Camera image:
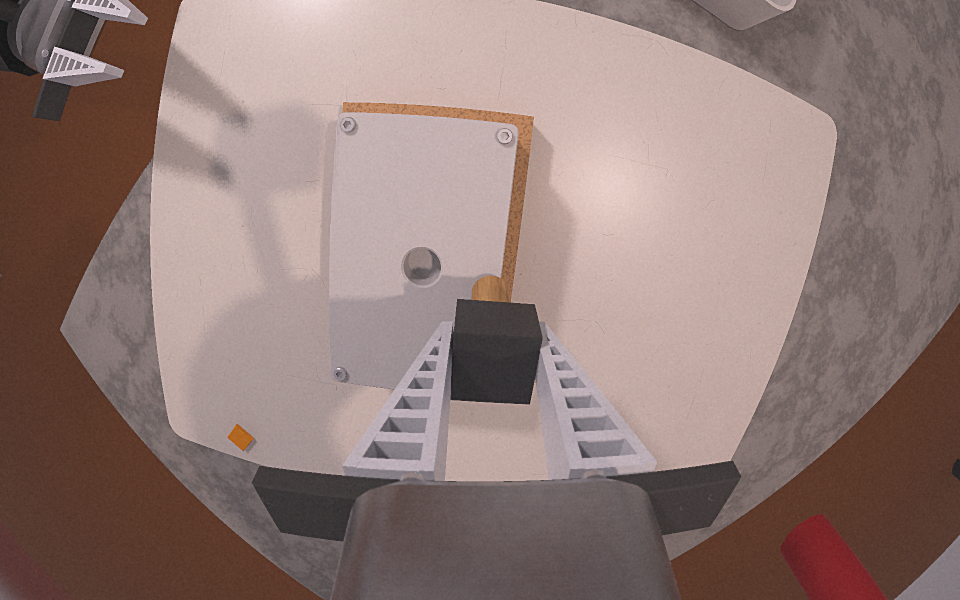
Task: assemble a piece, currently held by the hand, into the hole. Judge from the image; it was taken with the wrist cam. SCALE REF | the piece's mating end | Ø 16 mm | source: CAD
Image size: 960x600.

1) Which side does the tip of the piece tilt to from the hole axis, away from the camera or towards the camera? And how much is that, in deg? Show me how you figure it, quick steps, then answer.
Tip at [490, 291]
50 mm back along its center line: [493, 360]
If it were straight, that would be at [493, 336]
The difference has a component of 24.9 px away from the camera
At about 2.89 px/mm, that's 24.9 / 2.89 = 8.6 mm
Its rear end leans asin(8.6 / 50) = 10° that way, so its tip points towards the camera
So: towards, 10°
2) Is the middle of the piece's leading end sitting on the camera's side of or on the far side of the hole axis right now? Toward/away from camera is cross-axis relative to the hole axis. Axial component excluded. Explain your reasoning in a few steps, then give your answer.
Tip at [490, 291], hole at [421, 267]
Gap along the axis ≈ 1.4 mm
Pushed straight in, it lands at [490, 290]
Its miss has a component of 6.7 px away from the camera
Scale that way ≈ 2.27 px/mm
Offset = 6.7 / 2.27 = 3.0 mm
So: far side
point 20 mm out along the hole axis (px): [414, 279]
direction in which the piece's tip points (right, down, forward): [0.00, -0.47, 0.89]
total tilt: 10°
